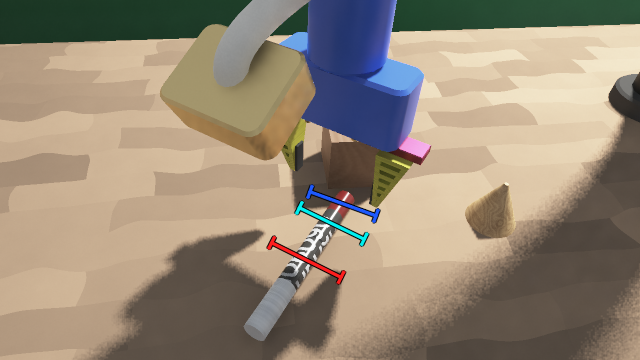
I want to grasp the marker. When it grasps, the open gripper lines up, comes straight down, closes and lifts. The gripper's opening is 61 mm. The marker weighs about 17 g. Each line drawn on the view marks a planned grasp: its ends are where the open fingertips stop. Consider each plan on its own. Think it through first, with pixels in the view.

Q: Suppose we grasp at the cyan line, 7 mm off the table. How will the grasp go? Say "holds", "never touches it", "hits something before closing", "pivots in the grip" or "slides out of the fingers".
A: Open fingertips: [299, 207] and [364, 239]
Way in: clear.
The fingers overlap it by 10 mm from their tips.
Width at the pads: 15 mm
Once gripped, the pads press on it head-on.
Weight: about 17 g
Center of mass: [306, 256], 40 mm horizontally from the middle of where it's gripped
The pads can hold that.
Answer: holds

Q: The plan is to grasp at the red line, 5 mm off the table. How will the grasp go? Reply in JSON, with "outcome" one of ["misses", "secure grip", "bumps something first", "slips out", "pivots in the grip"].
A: Open fingertips: [271, 242] and [341, 277]
Way in: clear.
The fingers overlap it by 11 mm from their tips.
Width at the pads: 15 mm
Once gripped, the pads press on it head-on.
Weight: about 17 g
Center of mass: [306, 256], 1 mm horizontally from the middle of where it's gripped
The pads can hold that.
Answer: {"outcome": "secure grip"}
